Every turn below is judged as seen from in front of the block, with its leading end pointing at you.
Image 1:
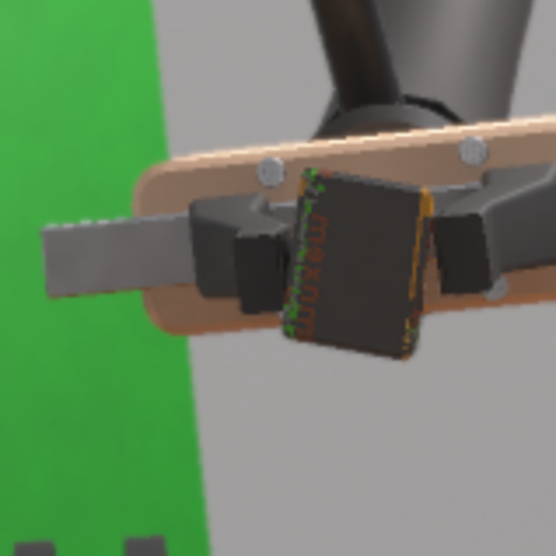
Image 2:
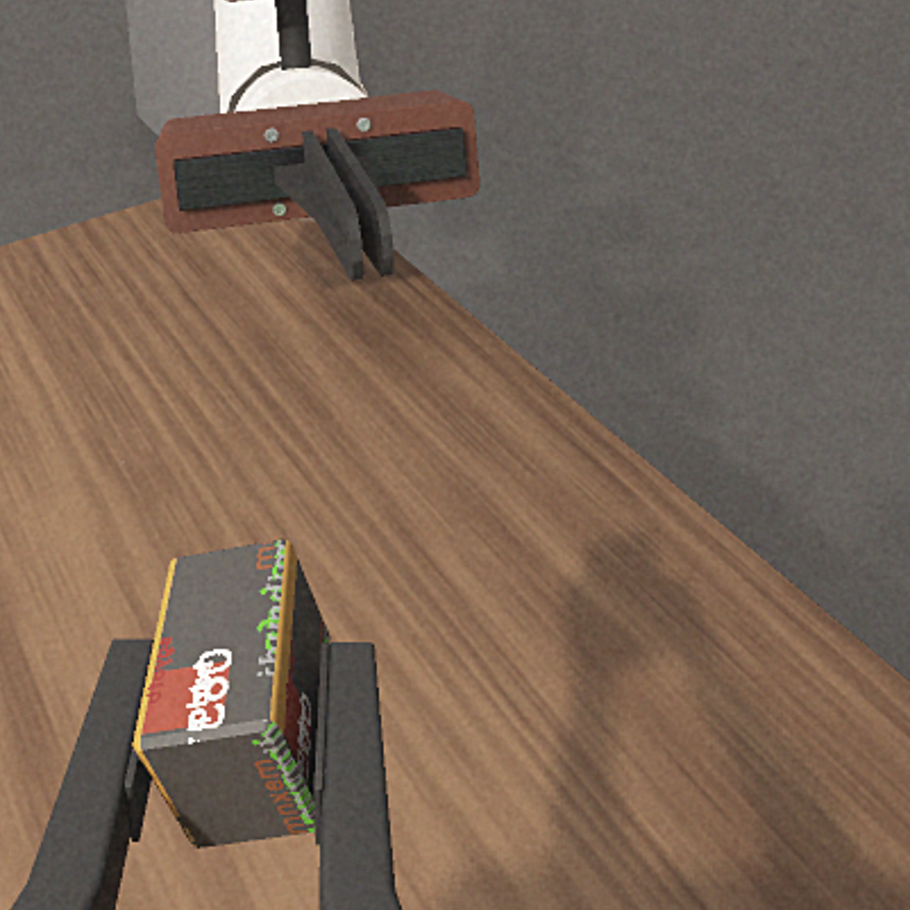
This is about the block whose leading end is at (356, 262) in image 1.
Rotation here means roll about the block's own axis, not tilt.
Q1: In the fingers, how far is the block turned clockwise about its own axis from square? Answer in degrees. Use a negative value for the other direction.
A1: 15

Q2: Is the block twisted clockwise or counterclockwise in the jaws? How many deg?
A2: Clockwise, 15 degrees
